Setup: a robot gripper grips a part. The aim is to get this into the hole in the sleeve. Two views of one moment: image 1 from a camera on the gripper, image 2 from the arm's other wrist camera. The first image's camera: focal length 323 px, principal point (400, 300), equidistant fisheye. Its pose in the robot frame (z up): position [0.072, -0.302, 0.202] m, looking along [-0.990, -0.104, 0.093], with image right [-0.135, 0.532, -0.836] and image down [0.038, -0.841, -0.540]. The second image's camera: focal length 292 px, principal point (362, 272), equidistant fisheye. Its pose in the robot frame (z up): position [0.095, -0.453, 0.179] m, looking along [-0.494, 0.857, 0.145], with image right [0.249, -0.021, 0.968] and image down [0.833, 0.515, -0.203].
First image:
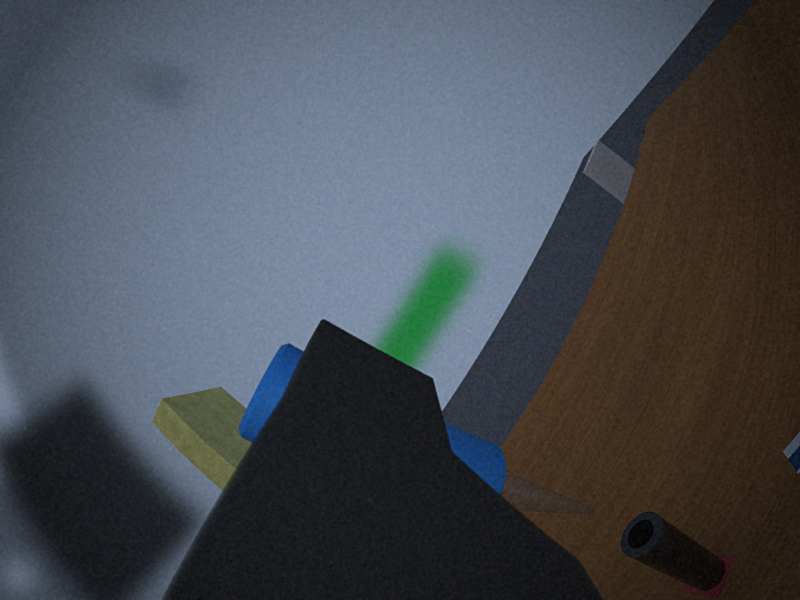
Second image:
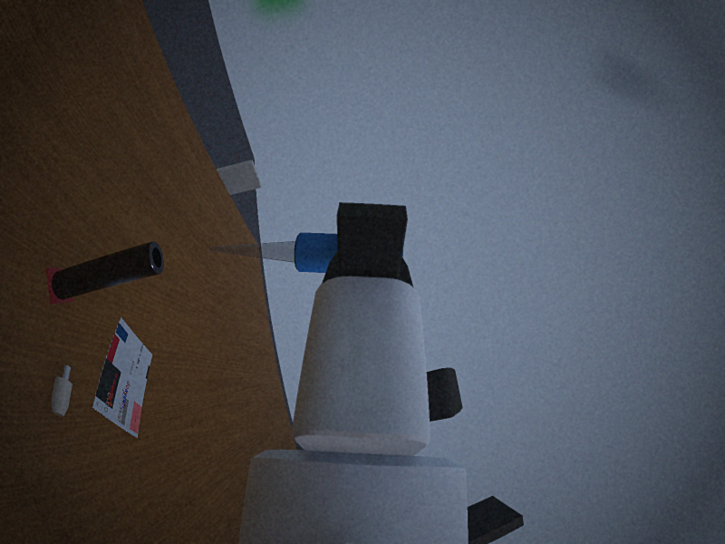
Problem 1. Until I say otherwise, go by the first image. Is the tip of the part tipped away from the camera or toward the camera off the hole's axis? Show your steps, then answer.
If it were straight, the part would be seen about 48° from end-on
It's seen about 31° from end-on
Its back end leans 48 - 31 = 17° toward the camera, so its tip points away from the camera
Answer: Away
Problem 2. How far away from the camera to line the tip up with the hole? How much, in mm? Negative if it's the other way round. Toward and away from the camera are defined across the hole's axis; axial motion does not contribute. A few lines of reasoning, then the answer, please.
The first image: tip at (591, 510), hole at (640, 533)
The second image: tip at (210, 248), hole at (157, 257)
Let g be the gap along the axis, d the offset away from the first image's camera, and s the offset downward in the first image
s ≈ 2.0 mm
In the first image it looks 19.1 mm out along the axis: 0.62 g + 0.78 d - 0.01 s = 19.1
In the second image it looks 30.4 mm out along the axis: 0.9 g + 0.18 d - 0.39 s = 30.4
Solving: g = 35.4 mm, d = -3.6 mm
Answer: +3.6
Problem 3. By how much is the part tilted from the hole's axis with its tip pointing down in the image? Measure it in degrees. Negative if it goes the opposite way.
-10
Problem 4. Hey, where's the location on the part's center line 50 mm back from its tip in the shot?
(481, 483)
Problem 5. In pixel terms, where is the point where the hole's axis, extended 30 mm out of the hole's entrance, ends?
(598, 507)
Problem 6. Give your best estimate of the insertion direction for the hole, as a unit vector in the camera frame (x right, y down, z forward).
[0.79, 0.60, -0.13]
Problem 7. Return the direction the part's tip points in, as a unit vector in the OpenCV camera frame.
[0.84, 0.50, 0.20]
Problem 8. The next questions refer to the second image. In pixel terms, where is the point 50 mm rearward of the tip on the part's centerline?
(296, 251)
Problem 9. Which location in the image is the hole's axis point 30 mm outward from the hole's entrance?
(202, 246)
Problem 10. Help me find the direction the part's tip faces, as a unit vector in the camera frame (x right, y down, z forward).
[-1.00, -0.05, 0.01]
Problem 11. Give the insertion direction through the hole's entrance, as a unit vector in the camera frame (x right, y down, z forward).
[-0.95, 0.20, -0.23]
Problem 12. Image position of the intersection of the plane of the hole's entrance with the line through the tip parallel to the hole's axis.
(155, 262)
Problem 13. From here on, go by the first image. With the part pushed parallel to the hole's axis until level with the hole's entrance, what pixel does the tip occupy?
(642, 541)
